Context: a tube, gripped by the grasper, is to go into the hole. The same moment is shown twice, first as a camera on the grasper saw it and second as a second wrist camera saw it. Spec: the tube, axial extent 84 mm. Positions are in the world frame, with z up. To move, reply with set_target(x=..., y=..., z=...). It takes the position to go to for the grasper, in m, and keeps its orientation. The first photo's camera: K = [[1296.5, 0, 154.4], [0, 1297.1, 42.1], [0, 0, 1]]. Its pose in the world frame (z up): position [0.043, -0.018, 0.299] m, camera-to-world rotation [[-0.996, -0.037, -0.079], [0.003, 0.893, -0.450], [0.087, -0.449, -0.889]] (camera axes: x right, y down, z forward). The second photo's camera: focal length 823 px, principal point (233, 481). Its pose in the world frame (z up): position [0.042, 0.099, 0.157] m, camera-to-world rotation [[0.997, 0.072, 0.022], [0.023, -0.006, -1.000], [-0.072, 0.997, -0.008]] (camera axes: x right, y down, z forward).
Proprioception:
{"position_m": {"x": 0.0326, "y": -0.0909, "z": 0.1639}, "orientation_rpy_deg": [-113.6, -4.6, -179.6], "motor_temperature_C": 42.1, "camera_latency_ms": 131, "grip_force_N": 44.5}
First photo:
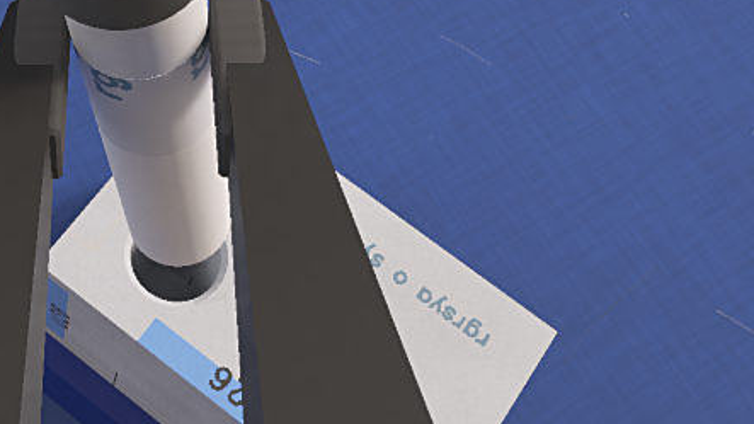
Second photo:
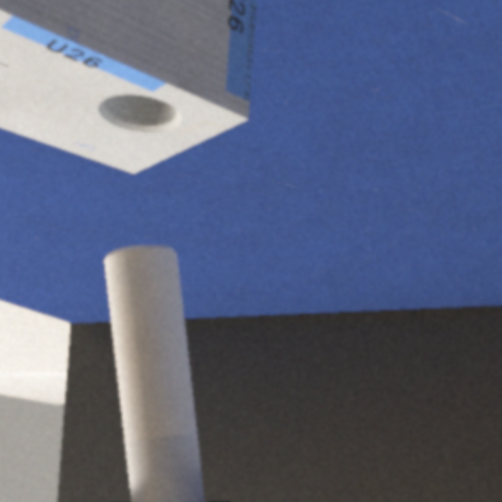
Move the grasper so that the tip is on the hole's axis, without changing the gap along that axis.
set_target(x=0.0297, y=-0.0955, z=0.1639)
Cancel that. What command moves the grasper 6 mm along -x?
set_target(x=0.0266, y=-0.0909, z=0.1639)
